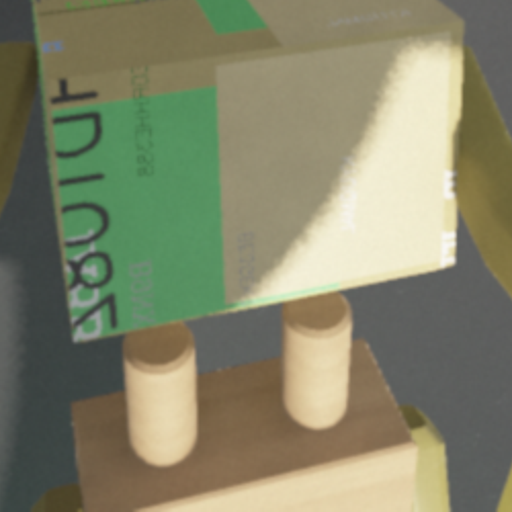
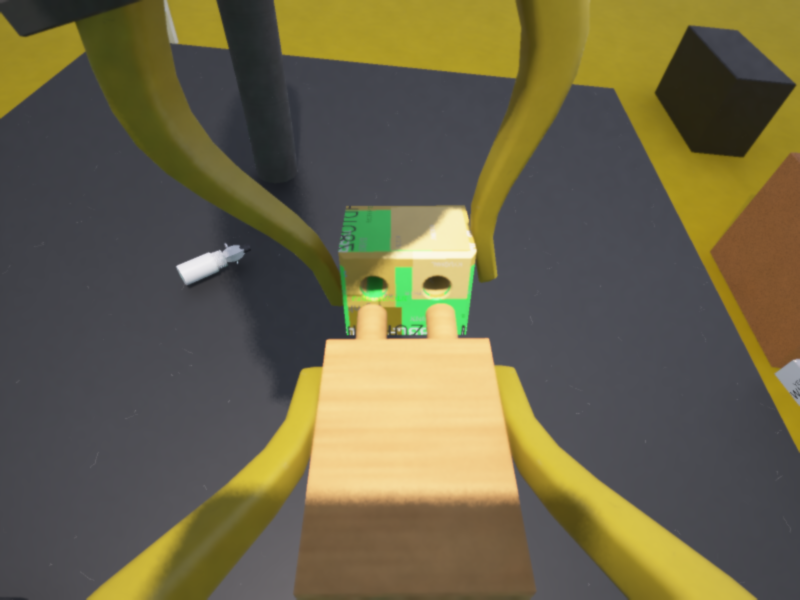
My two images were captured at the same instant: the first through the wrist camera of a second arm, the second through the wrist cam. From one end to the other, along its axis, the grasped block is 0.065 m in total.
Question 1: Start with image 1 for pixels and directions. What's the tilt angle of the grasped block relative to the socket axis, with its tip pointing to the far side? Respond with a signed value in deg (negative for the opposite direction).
-6
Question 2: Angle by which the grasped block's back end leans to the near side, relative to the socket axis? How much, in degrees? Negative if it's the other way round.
-6
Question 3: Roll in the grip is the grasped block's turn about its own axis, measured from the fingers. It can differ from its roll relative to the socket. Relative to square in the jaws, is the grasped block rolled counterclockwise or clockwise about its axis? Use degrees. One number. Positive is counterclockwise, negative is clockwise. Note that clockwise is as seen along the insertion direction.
0
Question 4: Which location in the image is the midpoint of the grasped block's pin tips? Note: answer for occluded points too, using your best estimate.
(239, 323)
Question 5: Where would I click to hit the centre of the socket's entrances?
(235, 240)
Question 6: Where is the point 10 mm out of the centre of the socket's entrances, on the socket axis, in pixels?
(238, 319)
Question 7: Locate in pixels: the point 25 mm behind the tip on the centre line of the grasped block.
(239, 481)
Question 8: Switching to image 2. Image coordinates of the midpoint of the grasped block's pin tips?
(406, 312)
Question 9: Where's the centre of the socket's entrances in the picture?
(405, 288)
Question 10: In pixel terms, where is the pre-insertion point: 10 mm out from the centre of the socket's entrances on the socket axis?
(405, 311)
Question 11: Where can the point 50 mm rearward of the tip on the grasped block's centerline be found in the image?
(411, 509)
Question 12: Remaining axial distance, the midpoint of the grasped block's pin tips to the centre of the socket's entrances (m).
0.011 m
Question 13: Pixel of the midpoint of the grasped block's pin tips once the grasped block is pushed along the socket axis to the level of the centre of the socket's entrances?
(405, 287)
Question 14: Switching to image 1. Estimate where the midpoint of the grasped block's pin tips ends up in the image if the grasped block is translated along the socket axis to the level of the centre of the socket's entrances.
(236, 240)
